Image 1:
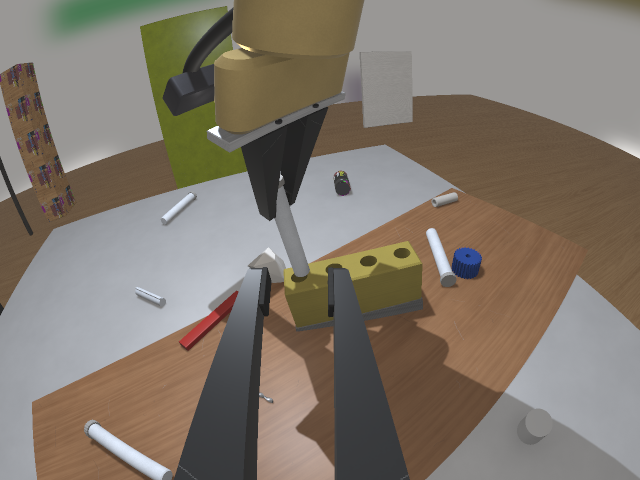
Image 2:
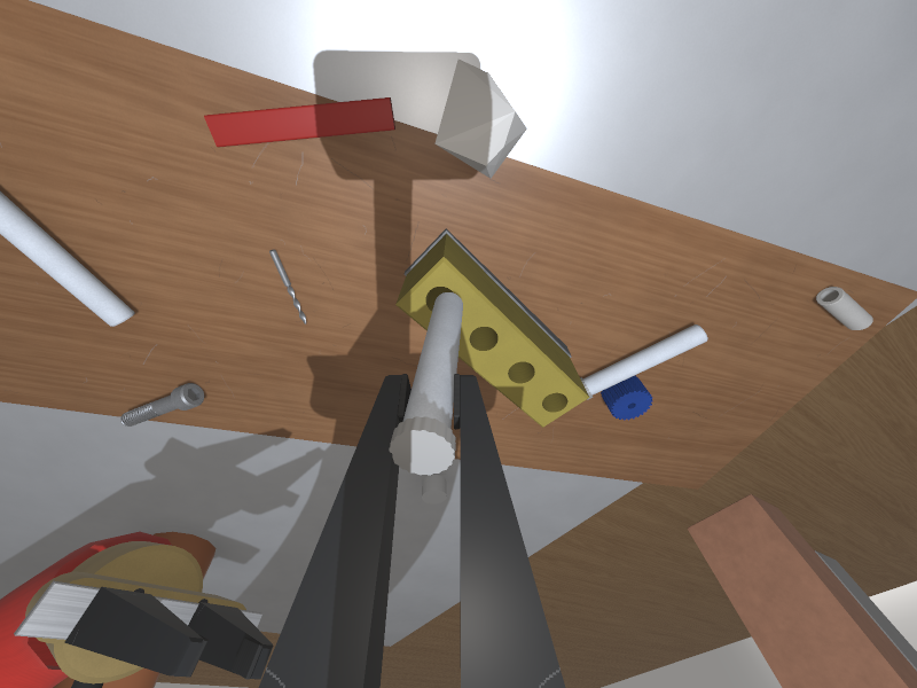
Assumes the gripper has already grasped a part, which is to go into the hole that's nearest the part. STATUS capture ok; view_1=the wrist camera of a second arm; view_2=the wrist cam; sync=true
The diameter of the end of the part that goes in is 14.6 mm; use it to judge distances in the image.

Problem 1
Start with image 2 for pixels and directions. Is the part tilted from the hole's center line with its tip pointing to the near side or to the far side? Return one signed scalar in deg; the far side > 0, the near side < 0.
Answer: 0
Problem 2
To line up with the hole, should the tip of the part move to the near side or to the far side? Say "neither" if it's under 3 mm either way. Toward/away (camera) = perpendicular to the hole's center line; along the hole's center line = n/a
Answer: neither
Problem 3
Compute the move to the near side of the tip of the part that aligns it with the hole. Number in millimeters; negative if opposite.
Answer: 0.6
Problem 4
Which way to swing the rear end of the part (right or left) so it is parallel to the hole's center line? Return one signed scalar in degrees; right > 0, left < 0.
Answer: 3
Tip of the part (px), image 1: [302, 272]
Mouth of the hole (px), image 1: [299, 276]
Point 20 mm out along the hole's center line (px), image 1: [294, 259]
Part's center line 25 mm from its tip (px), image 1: [295, 251]
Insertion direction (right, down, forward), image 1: [0.18, 0.80, 0.57]
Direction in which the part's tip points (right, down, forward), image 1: [0.21, 0.77, 0.60]
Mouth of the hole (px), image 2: [441, 300]
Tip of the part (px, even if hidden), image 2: [449, 304]
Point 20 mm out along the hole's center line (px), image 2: [439, 318]
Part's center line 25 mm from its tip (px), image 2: [444, 328]
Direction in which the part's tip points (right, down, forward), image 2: [0.05, -0.52, 0.85]
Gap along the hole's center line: 2.6 mm
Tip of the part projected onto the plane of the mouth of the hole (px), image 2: [449, 302]
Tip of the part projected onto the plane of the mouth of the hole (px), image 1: [302, 274]
